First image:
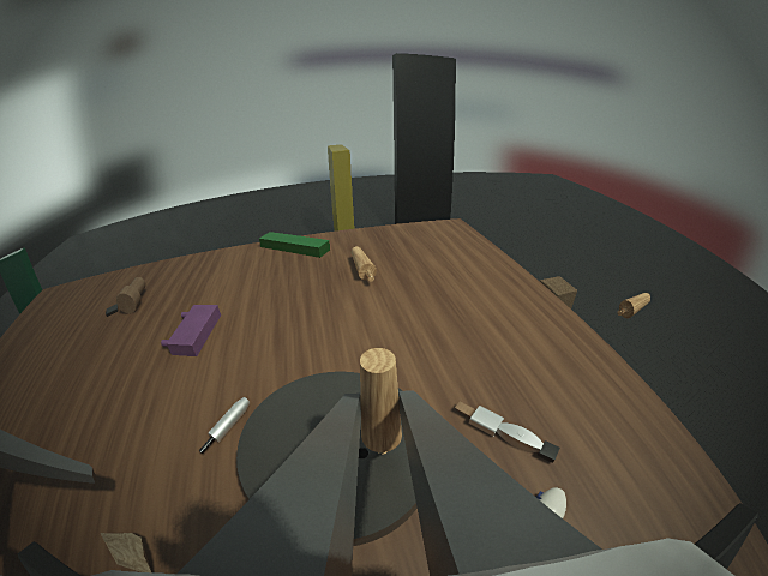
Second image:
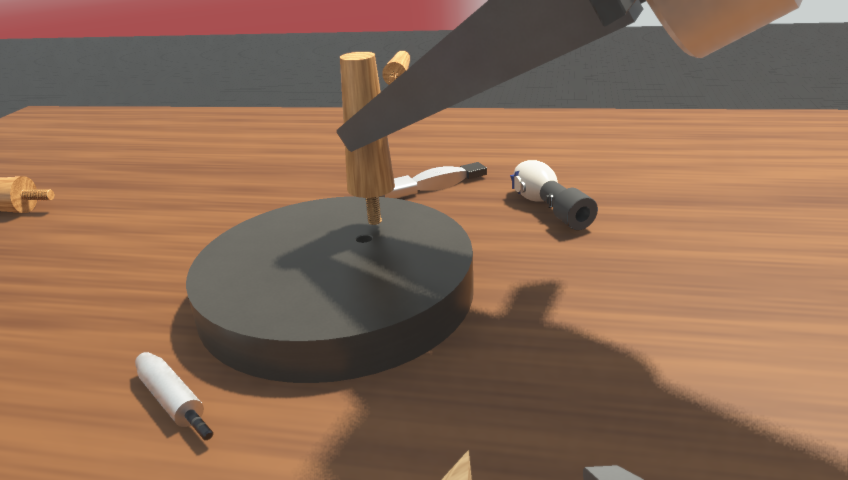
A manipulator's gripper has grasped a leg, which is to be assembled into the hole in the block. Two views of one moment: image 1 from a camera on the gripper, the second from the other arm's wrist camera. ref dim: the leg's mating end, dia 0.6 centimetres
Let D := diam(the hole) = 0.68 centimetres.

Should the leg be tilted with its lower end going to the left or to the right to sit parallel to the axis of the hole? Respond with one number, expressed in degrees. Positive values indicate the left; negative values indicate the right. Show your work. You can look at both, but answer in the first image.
Lower end at (382, 449)
50 mm back along its center line: (379, 394)
If it were straight, that would be at (379, 394)
The difference has a component of 0.0 px to the left
At about 2.37 px/mm, that's 0.0 / 2.37 = 0.0 mm
Its top leans asin(0.0 / 50) = 0° that way
Answer: 0

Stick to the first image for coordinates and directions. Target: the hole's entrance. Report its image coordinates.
(362, 453)

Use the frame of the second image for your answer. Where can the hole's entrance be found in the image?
(364, 238)

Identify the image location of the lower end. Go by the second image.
(374, 222)

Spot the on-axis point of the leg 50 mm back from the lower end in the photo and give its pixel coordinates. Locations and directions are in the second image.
(363, 109)

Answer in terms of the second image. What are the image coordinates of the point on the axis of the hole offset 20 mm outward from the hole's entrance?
(359, 195)

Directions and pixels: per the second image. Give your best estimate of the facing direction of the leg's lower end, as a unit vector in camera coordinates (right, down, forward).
[0.06, 0.87, 0.48]

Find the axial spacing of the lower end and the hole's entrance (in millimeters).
2.3 mm

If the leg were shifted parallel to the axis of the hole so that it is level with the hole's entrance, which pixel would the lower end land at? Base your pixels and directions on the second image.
(375, 226)

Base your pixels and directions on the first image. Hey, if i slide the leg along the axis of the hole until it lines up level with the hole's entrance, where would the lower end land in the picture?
(382, 451)

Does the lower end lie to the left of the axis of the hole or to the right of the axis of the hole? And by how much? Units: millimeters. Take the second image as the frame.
Right, 5.3 mm

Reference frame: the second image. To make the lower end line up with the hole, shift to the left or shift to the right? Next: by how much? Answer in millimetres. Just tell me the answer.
Left, 5.3 mm
